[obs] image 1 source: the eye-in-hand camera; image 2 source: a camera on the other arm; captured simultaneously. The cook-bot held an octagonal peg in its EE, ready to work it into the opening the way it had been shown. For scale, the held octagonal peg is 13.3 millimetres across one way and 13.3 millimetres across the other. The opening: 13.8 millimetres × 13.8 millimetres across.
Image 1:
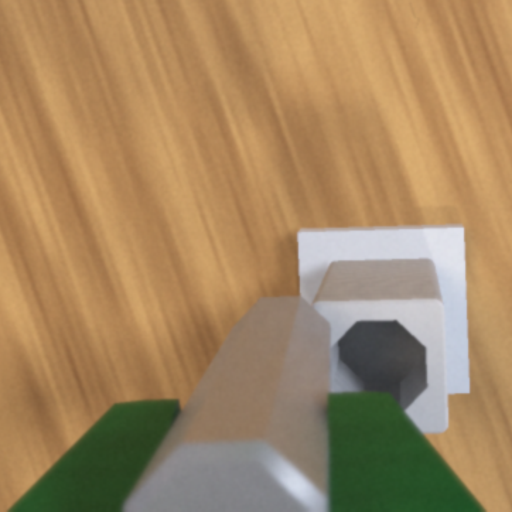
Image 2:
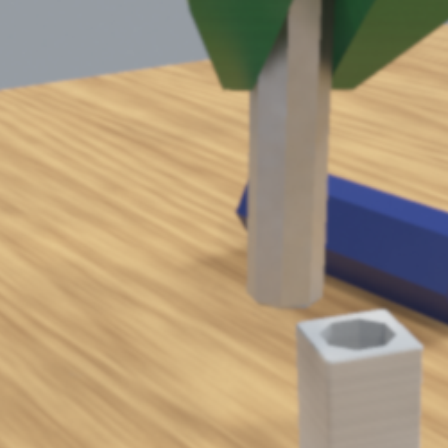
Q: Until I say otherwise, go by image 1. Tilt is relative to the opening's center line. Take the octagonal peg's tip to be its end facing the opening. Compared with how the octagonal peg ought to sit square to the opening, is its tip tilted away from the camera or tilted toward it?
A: Away from the camera
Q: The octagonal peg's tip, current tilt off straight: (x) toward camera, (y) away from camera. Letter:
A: y
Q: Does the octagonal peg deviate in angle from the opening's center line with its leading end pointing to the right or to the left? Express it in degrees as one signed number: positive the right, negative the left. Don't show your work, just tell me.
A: -3
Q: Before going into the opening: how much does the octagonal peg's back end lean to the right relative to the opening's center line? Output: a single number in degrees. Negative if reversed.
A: 3
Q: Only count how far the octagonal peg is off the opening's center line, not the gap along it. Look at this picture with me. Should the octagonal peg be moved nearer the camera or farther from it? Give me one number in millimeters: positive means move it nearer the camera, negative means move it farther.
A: -1.5 mm
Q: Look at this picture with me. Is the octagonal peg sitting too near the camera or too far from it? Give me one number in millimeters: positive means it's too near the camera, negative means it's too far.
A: +1.5 mm
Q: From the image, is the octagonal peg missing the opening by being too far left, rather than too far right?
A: Yes
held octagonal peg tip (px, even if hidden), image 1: [282, 344]
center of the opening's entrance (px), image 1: [378, 368]
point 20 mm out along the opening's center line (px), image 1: [374, 419]
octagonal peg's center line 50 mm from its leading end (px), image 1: [243, 484]
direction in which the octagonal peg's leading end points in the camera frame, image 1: [0.00, 0.04, 1.00]
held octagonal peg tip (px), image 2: [284, 299]
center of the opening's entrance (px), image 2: [357, 334]
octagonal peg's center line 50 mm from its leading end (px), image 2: [292, 21]
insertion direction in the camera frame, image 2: [0.01, 0.89, 0.46]
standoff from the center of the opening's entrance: 6.9 mm
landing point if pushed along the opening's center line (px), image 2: [285, 332]
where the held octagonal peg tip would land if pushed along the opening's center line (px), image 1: [289, 331]
